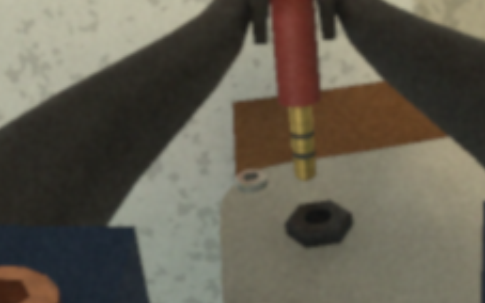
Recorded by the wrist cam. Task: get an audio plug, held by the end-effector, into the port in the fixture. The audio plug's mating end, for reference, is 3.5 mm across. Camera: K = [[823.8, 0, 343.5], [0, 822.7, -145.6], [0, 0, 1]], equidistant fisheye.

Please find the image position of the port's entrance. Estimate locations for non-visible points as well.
(318, 216)

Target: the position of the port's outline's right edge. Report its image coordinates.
(332, 214)

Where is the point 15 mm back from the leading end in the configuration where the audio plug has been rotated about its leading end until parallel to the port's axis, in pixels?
(294, 94)

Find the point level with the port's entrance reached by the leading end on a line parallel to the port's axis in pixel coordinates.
(307, 187)

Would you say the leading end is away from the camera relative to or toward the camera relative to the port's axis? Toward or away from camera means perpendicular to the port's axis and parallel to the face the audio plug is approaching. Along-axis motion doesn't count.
Away

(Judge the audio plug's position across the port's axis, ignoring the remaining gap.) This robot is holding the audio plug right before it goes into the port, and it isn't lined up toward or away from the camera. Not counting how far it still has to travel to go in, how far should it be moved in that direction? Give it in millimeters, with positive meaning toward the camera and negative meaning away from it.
+8 mm

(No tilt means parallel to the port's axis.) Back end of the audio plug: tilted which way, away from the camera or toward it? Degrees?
Away from the camera, 2.6°

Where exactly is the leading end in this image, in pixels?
(305, 177)

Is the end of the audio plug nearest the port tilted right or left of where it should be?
left

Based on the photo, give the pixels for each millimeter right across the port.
6.7

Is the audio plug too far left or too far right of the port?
left

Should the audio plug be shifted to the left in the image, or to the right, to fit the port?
It should be shifted to the right.

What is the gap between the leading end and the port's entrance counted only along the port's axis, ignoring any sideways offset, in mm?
2 mm

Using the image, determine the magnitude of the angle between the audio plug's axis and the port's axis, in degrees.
3.7 degrees
